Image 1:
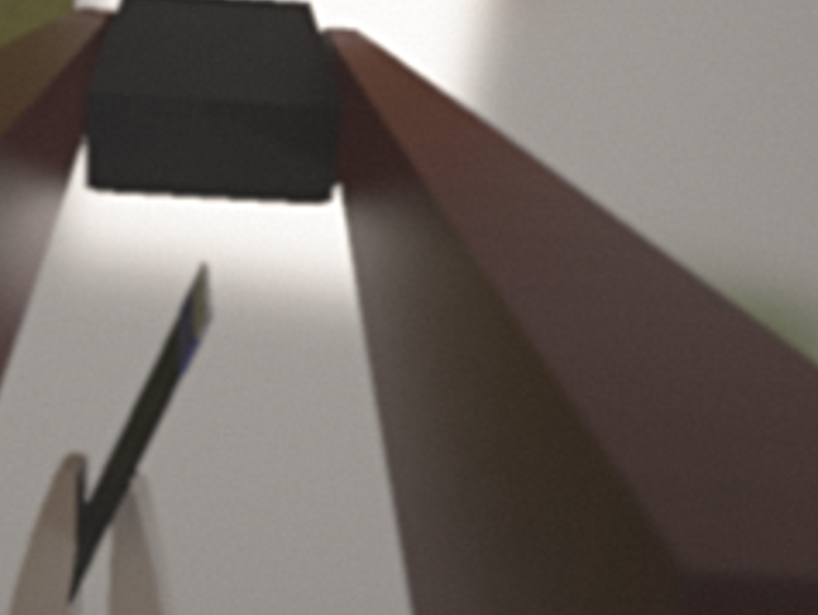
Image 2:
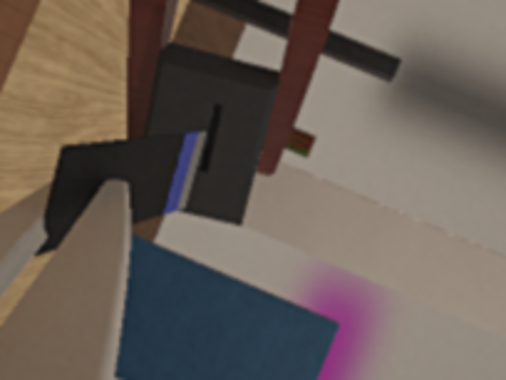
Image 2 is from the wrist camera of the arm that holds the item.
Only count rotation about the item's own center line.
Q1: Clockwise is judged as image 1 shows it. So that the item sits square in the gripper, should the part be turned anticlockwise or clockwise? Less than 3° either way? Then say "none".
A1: clockwise
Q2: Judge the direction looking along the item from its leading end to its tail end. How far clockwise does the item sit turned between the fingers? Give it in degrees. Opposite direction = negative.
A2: -18
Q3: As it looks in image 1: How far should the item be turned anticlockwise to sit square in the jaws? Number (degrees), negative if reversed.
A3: -18
